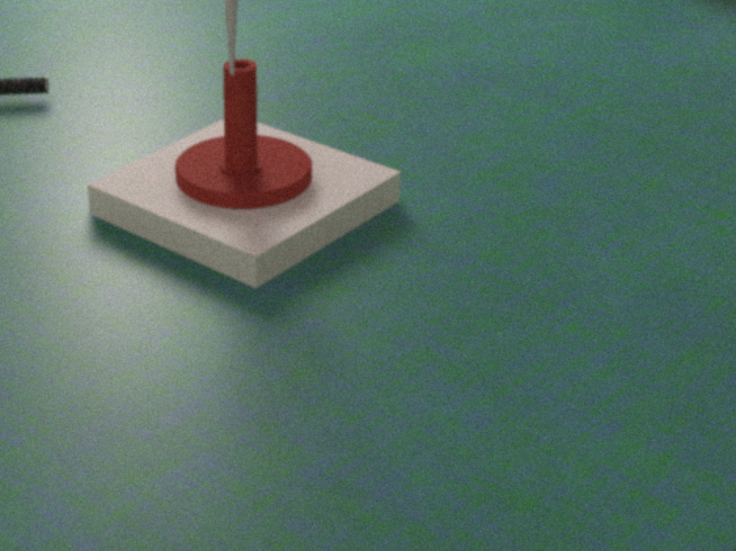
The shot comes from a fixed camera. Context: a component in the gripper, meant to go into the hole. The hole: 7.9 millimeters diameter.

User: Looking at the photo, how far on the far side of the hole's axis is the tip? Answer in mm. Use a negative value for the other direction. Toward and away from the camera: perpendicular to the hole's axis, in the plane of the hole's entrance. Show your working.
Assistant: Tip at (232, 74), hole at (239, 65)
Gap along the axis ≈ 1.3 mm
Pushed straight in, it lands at (232, 77)
Its miss has a component of 12.0 px to the near side
Scale that way ≈ 0.92 px/mm
Offset = 12.0 / 0.92 = 13.0 mm
So: -13.0

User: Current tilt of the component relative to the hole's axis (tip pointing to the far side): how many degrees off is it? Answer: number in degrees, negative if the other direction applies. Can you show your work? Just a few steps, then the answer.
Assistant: If it were straight, the component would be seen about 67° from end-on
It's seen about 66° from end-on
Its rear end leans 67 - 66 = 1° to the near side, so its tip points to the far side
So: 1
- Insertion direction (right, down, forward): [0.05, 0.88, 0.47]
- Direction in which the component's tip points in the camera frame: [0.05, 0.87, 0.49]
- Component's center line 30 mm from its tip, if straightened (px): (231, 4)
